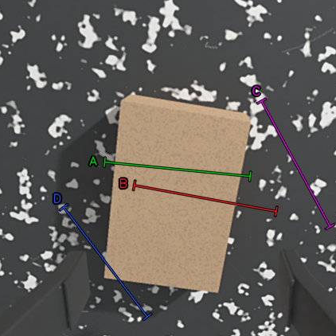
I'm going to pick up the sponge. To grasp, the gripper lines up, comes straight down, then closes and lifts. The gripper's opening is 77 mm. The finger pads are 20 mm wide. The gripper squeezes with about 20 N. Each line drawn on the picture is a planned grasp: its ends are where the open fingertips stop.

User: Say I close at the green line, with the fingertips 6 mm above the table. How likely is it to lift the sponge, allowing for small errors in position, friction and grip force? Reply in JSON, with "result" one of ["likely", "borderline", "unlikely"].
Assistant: {"result": "likely"}
